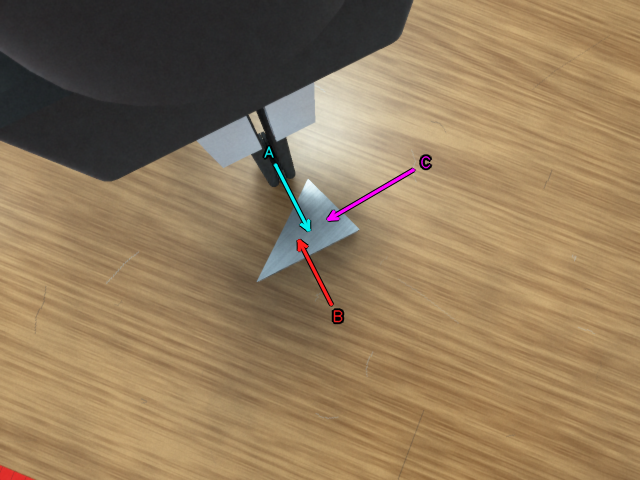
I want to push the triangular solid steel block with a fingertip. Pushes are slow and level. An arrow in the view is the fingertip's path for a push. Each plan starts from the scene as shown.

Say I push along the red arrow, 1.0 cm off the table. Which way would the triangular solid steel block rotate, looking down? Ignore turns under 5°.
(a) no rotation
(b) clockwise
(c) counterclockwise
b

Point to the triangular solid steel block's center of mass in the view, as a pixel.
(308, 231)

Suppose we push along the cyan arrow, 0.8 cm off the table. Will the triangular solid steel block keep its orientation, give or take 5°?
No
